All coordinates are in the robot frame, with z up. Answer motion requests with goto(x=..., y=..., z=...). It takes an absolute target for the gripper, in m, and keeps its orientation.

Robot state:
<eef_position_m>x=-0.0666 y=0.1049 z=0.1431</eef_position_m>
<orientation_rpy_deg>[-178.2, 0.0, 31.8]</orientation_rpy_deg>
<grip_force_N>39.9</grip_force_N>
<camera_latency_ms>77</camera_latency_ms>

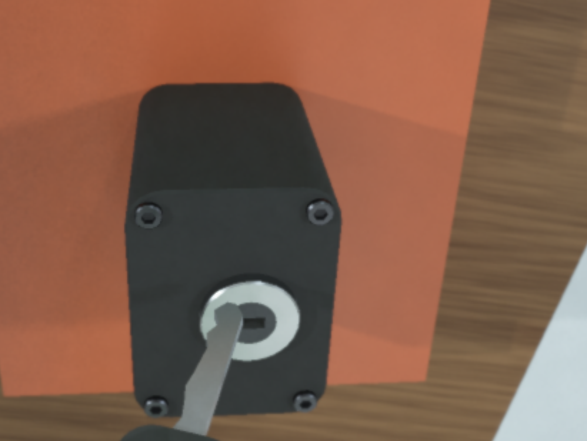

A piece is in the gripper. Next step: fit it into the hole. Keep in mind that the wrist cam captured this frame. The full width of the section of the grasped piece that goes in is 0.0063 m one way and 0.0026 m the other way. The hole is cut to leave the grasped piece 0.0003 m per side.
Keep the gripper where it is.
goto(x=-0.0666, y=0.1049, z=0.1431)

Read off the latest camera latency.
77 ms

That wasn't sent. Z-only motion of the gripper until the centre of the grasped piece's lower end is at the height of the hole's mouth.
goto(x=-0.0666, y=0.1049, z=0.1350)
